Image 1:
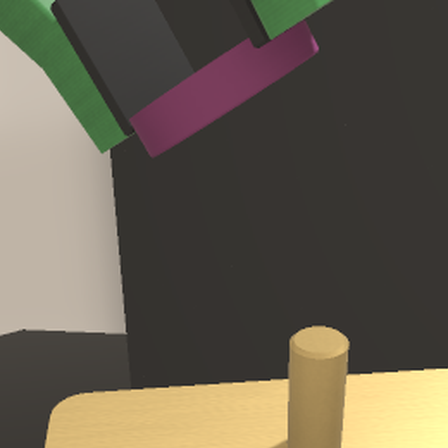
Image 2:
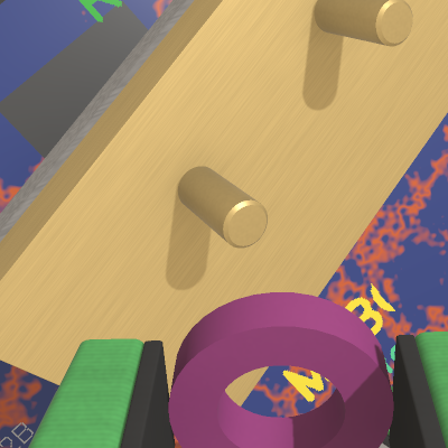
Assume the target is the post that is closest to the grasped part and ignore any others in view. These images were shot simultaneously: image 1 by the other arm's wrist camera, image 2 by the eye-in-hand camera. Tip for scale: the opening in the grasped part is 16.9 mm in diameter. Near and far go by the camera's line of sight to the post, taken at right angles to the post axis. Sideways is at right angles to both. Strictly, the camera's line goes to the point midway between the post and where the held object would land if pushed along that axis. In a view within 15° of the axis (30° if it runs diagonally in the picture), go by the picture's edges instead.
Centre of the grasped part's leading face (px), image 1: [233, 105]
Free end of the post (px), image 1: [319, 339]
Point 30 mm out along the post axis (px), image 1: [327, 169]
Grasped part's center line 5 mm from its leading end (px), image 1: [216, 75]
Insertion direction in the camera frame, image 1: [0.07, 0.79, 0.61]
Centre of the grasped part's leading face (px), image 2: [280, 374]
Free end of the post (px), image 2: [247, 225]
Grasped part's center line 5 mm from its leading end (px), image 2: [280, 403]
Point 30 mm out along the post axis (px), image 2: [337, 295]
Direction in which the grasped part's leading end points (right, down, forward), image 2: [0.00, -0.41, 0.91]
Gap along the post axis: 37.9 mm
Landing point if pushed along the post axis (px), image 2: [175, 261]
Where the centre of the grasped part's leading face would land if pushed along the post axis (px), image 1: [238, 319]
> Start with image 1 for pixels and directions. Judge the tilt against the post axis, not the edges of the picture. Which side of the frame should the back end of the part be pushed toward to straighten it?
Right
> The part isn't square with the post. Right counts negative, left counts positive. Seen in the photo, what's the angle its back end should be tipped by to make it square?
-29°
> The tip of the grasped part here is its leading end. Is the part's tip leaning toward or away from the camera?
It's leaning toward the camera.
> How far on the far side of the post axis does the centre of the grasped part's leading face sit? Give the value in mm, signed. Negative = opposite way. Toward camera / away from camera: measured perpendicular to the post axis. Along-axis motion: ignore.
7.0
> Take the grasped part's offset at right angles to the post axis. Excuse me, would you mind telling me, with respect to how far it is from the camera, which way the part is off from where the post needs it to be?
Too far from the camera
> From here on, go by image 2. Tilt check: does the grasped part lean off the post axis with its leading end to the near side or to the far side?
Far side
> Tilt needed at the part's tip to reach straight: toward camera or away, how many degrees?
Toward, 13°
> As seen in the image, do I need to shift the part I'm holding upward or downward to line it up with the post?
upward
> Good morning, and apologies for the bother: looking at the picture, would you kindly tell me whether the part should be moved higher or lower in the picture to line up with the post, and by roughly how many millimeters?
Higher, by 14.3 mm
